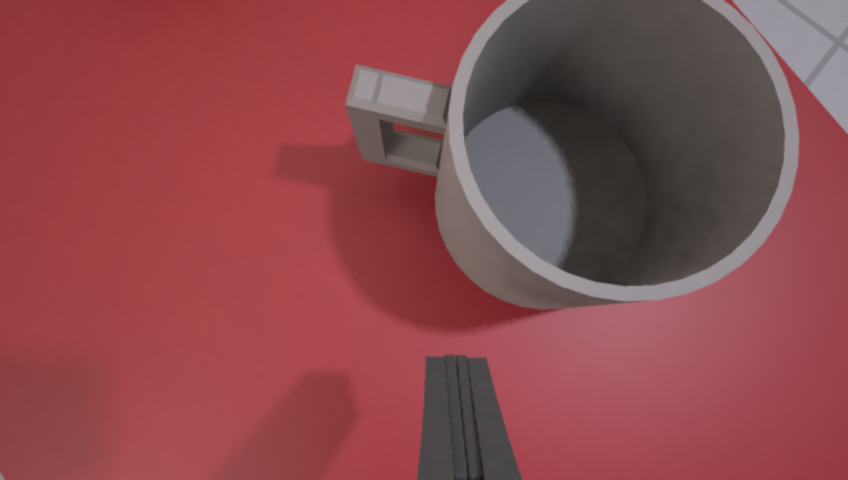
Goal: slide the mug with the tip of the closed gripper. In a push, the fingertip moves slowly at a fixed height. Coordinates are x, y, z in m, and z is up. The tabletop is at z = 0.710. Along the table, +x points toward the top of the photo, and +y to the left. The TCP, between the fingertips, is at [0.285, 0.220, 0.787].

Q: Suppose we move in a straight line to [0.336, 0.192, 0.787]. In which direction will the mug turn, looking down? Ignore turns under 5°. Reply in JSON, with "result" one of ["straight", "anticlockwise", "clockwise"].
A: {"result": "straight"}

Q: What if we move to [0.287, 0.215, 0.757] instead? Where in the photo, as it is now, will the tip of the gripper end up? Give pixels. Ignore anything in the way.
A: [463, 365]

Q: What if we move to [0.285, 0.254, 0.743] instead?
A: [337, 368]

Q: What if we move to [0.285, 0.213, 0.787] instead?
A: [482, 384]

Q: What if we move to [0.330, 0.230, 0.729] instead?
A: [415, 235]
